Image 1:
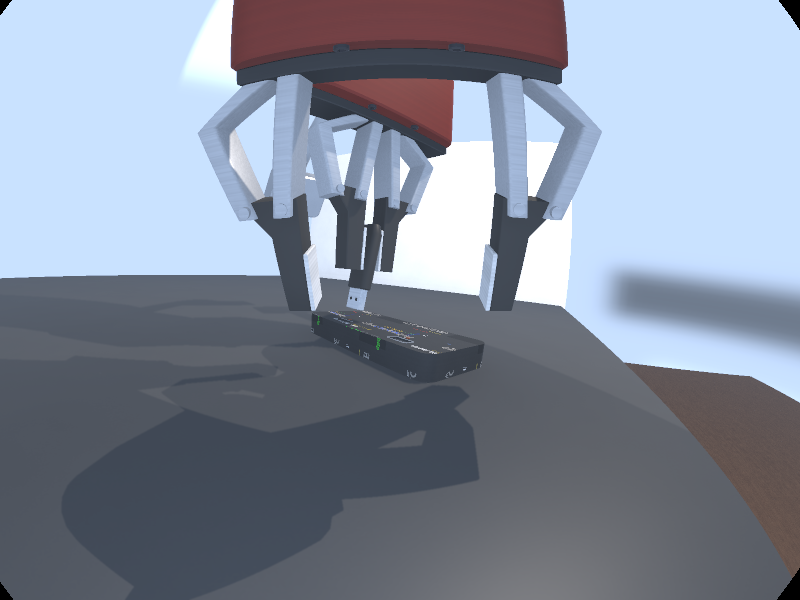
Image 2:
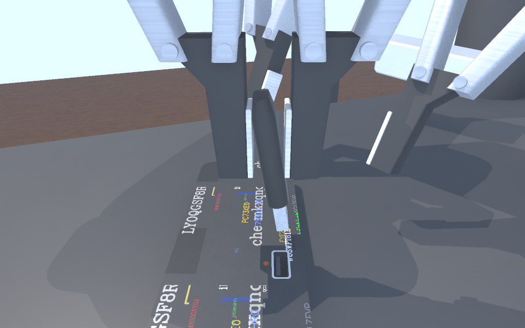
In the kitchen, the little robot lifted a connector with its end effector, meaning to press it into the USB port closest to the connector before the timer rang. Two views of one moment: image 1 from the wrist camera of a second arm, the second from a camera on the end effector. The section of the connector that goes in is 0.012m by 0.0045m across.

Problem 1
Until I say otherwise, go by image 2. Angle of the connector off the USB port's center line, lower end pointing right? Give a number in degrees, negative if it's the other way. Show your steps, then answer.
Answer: Lower end at [282, 221]
50 mm back along its center line: [261, 96]
If it were straight, that would be at [285, 94]
The difference has a component of 24.0 px left
At about 3.16 px/mm, that's 24.0 / 3.16 = 7.6 mm
Its top leans asin(7.6 / 50) = 9° that way, so its lower end points right
So: 9

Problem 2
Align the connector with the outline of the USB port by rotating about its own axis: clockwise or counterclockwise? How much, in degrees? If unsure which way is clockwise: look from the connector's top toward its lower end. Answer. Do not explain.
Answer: 0°

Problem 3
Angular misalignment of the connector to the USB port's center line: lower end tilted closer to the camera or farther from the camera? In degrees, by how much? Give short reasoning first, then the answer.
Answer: Lower end at [282, 221]
50 mm back along its center line: [261, 96]
If it were straight, that would be at [285, 94]
The difference has a component of 0.5 px closer to the camera
At about 0.96 px/mm, that's 0.5 / 0.96 = 0.5 mm
Its top leans asin(0.5 / 50) = 1° that way, so its lower end points farther from the camera
So: farther, 1°

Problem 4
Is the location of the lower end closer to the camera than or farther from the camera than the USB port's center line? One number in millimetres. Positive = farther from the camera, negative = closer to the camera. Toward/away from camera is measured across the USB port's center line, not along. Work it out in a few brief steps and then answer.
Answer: Image 2: lower end at [282, 221], USB port at [280, 263]
Image 1: lower end at [354, 308], USB port at [342, 320]
Let g be the gap along the axis, d the offset away from image 2's camera, and s the offset to the right in image 2
s ≈ 0.2 mm
In image 2 it looks 15.8 mm out along the axis: 0.72 g + 0.7 d = 15.8
In image 1 it looks 7.1 mm out along the axis: 0.98 g - 0.15 d - 0.09 s = 7.1
Solving: g = 9.3 mm, d = 13.0 mm
So: 13.0
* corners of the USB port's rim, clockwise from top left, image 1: [334, 318], [341, 318], [351, 321], [344, 322]
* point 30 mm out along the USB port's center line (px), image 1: [346, 272]
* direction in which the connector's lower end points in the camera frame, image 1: [-0.20, 0.98, -0.01]
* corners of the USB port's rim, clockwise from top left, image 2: [273, 251], [287, 251], [288, 277], [274, 277]
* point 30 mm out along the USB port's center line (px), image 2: [282, 194]
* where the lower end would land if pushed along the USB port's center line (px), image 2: [281, 239]
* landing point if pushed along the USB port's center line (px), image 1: [353, 324]
